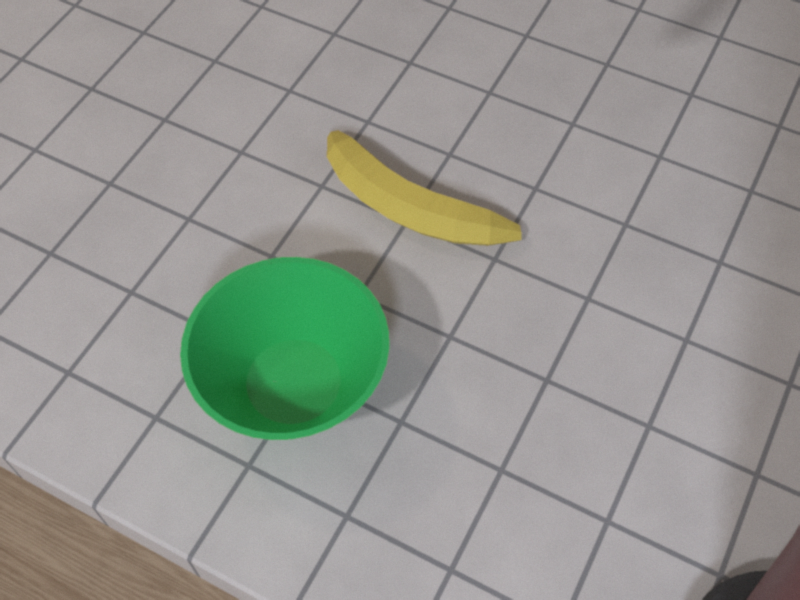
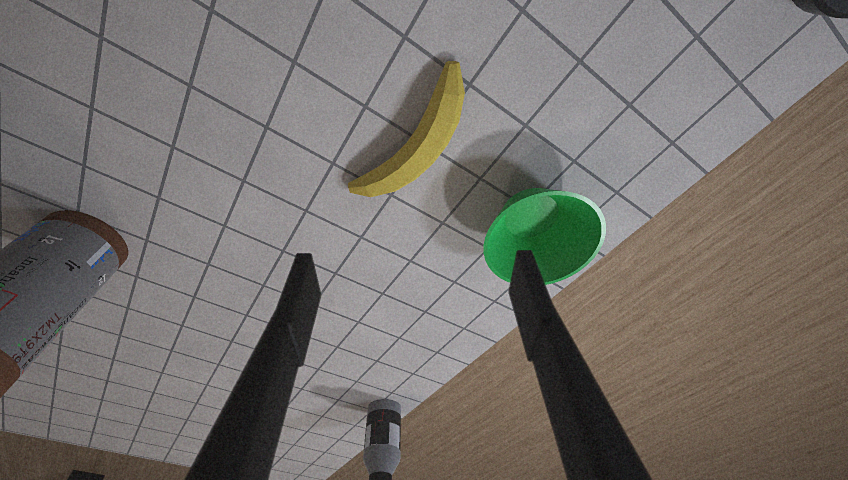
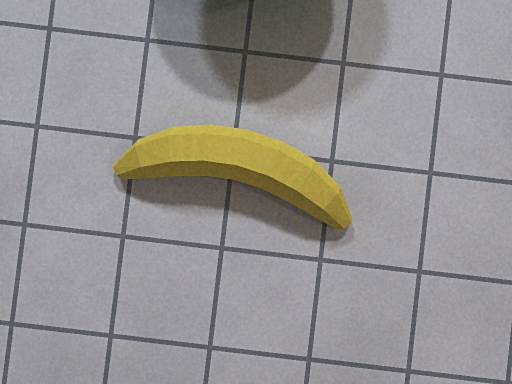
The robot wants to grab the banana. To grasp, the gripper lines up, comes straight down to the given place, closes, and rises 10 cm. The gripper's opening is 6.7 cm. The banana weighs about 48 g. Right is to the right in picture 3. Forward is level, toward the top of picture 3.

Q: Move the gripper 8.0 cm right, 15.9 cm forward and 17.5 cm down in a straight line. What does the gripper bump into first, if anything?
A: The bowl
